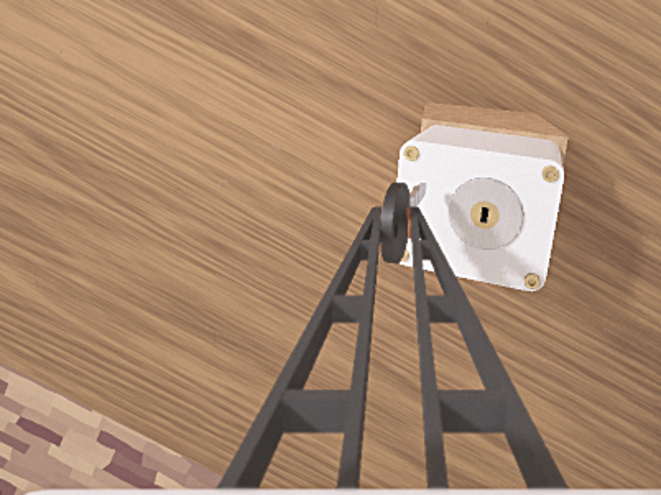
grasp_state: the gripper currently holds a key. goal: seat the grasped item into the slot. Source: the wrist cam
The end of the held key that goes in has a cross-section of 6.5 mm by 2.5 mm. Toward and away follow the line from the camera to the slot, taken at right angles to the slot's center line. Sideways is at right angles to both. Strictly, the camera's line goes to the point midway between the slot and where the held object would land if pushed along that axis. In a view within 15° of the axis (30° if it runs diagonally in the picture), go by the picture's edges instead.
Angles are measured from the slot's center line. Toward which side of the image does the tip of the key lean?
Left
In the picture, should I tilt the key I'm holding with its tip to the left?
No
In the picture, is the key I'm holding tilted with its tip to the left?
Yes
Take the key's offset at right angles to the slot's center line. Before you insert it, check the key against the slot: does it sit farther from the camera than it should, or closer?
Closer
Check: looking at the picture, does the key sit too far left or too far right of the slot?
Too far left
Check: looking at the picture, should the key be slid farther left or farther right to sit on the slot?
Farther right
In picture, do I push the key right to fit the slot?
Yes
